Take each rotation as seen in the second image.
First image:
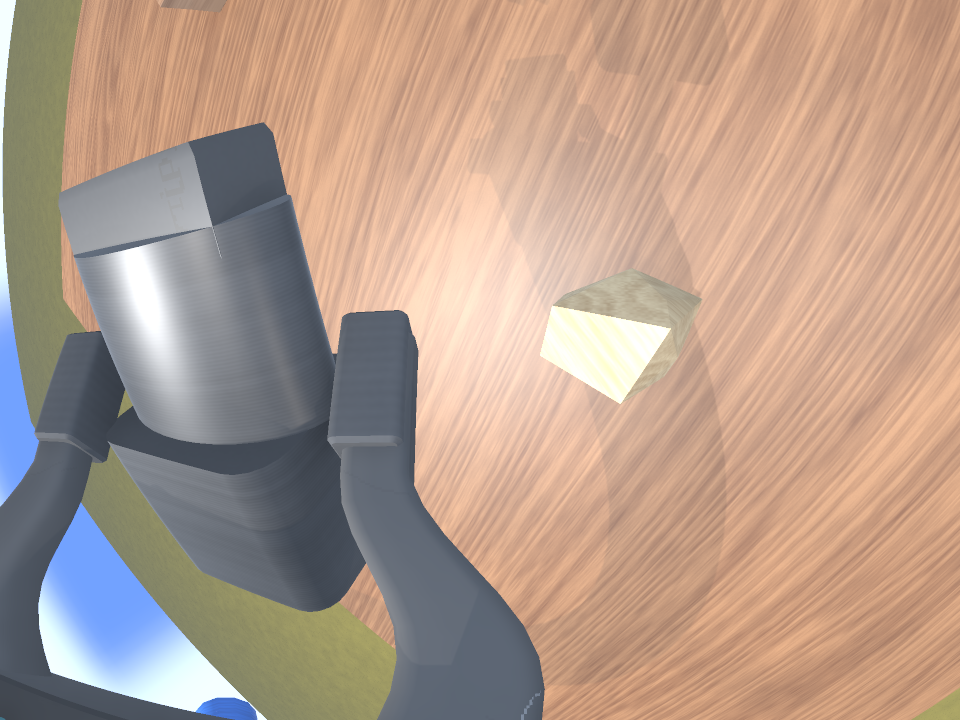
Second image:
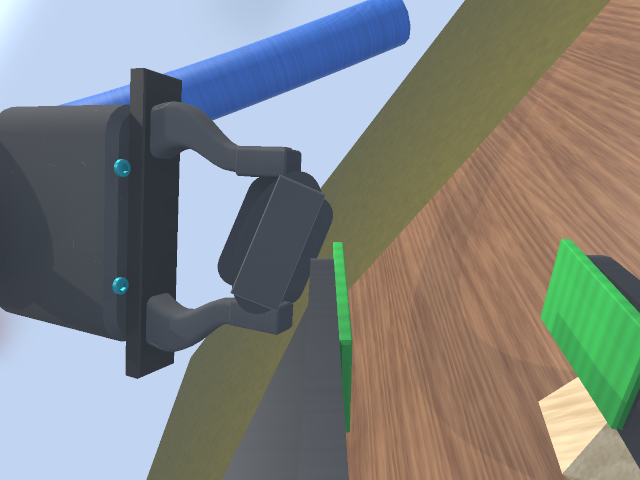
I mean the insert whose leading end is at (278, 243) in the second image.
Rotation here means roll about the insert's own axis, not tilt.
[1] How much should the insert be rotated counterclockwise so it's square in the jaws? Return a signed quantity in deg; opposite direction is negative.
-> 19.8
